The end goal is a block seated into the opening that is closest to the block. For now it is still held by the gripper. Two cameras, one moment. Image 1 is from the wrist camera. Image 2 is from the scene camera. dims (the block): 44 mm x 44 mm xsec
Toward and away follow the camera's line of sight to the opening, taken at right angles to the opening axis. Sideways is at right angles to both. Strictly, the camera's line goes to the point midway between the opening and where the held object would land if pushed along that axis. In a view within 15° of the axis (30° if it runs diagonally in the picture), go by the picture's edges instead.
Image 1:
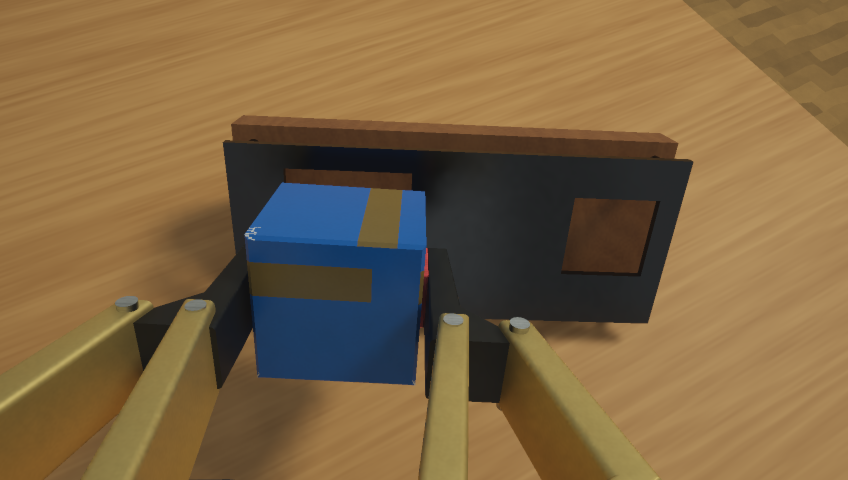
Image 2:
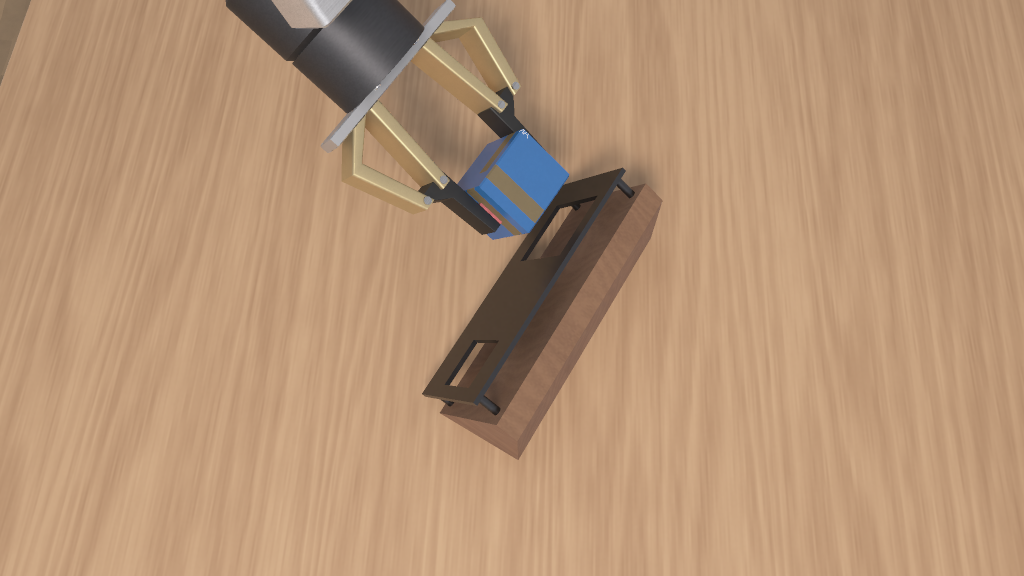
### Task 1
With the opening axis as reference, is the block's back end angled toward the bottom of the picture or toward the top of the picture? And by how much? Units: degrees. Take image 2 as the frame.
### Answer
1° up

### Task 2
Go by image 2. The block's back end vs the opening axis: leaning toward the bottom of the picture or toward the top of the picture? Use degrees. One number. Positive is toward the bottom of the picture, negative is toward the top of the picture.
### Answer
-1

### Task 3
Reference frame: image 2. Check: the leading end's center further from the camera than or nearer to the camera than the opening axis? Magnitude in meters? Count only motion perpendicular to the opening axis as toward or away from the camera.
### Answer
0.0047 m nearer

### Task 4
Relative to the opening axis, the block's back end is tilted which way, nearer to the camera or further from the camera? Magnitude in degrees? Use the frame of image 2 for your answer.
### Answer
1° further

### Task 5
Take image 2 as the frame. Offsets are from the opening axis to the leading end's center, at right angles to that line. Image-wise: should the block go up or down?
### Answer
Up

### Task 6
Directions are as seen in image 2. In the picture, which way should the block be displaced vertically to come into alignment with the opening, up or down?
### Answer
Up

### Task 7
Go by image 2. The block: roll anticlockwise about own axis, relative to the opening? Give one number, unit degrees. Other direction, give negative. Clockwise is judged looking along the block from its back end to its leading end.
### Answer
-1

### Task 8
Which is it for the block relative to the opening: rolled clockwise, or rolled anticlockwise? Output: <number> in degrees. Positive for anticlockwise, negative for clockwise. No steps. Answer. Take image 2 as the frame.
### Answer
-1
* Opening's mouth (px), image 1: (348, 229)
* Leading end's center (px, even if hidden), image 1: (353, 249)
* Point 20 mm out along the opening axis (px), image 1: (342, 254)
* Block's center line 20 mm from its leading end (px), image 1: (345, 280)
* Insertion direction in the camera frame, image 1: [-0.02, -0.43, 0.90]
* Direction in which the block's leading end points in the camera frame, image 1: [0.00, -0.43, 0.90]
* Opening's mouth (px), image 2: (558, 229)
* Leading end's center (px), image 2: (531, 209)
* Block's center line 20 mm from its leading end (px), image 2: (507, 186)
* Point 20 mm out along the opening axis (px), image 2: (534, 207)
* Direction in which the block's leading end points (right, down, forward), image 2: [0.70, 0.63, 0.35]
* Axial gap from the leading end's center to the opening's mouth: 0.0227 m
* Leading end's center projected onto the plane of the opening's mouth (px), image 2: (557, 233)
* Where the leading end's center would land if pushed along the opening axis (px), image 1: (359, 221)

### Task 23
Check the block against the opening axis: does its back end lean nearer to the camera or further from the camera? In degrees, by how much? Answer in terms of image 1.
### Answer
1° further
